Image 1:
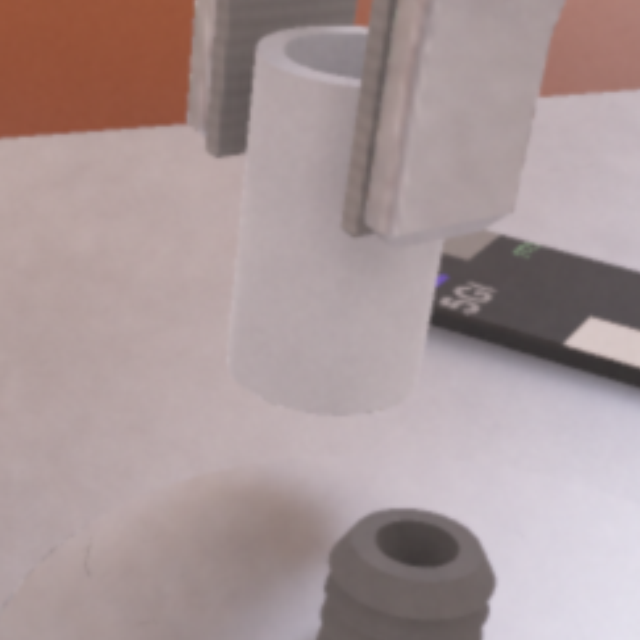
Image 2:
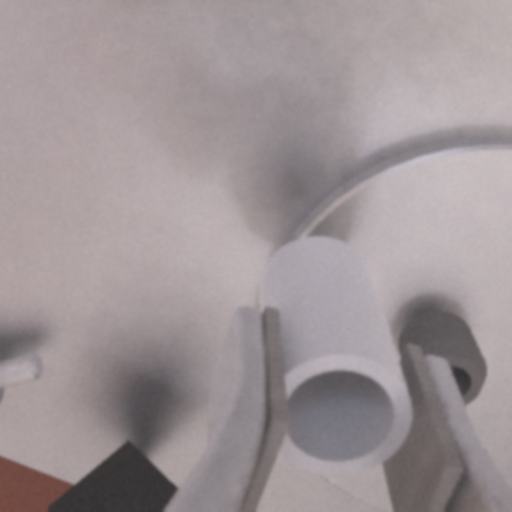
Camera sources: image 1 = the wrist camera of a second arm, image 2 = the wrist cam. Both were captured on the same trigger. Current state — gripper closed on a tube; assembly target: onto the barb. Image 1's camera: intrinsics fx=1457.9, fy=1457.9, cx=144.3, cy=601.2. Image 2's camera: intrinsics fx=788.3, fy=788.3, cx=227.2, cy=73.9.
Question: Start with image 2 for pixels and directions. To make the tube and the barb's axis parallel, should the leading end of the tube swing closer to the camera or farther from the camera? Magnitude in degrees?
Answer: 0.0 degrees

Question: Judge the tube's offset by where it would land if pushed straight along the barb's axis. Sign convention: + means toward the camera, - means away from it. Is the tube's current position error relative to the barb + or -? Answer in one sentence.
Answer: The error is +.

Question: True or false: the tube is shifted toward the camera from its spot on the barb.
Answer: True

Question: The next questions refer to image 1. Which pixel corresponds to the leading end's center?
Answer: (321, 370)

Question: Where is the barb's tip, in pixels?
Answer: (417, 543)

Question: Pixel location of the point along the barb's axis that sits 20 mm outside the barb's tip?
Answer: (455, 347)

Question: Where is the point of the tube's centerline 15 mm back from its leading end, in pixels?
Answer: (339, 242)

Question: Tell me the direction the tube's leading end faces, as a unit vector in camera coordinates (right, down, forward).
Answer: [-0.05, 0.81, 0.59]

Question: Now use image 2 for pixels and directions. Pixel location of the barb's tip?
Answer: (451, 383)

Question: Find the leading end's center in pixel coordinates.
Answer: (316, 286)

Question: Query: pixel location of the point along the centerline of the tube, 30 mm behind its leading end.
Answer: (335, 397)

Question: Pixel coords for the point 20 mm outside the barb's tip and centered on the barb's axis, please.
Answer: (481, 462)

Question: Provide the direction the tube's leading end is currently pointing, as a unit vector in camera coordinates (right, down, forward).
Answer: [0.01, -0.30, 0.96]

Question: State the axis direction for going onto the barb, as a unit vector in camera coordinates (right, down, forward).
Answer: [0.01, -0.30, 0.96]

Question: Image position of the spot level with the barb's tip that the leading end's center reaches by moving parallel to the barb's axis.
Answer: (316, 286)

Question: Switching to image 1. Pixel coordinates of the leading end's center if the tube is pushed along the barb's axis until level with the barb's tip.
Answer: (321, 371)
